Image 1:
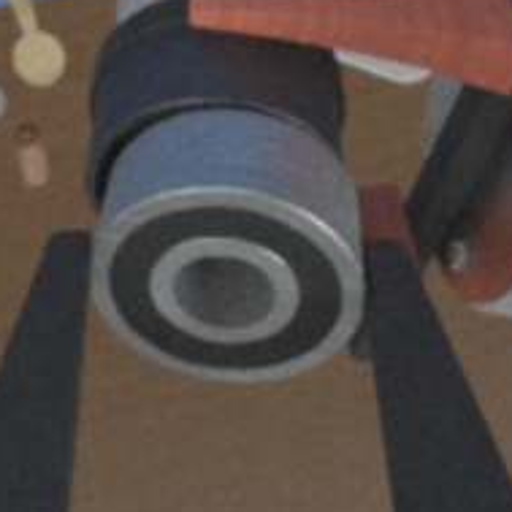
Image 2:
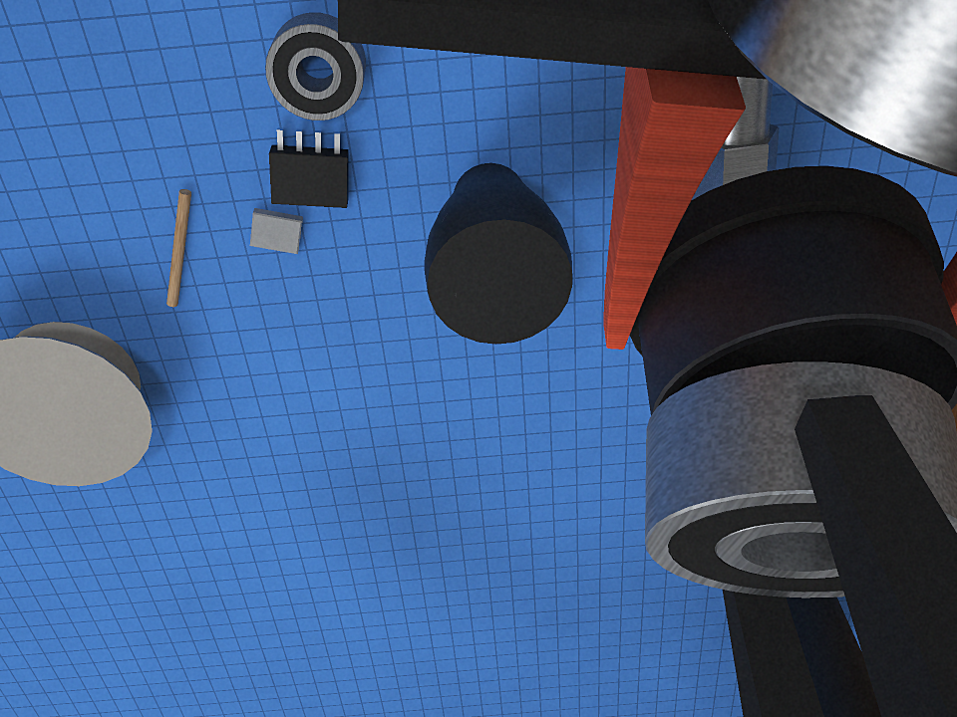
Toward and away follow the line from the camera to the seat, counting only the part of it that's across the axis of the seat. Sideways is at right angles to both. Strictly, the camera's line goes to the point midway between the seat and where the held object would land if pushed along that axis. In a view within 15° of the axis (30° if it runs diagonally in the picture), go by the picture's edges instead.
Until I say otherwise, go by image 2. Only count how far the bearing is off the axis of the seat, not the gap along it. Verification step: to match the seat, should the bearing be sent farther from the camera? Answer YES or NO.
YES
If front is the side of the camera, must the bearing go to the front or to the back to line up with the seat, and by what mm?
To the back, 3.6 mm.
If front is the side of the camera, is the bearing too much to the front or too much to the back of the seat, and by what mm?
Too much to the front, 3.6 mm.
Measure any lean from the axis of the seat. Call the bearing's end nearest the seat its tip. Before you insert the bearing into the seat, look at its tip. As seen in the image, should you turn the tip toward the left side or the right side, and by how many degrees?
The left side, 8 degrees
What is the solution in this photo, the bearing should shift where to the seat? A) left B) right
B
